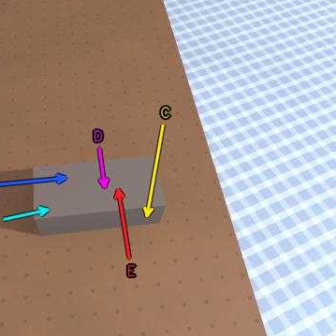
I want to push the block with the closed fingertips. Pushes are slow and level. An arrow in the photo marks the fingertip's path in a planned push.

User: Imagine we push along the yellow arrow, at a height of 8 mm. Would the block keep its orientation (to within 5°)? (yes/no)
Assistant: no
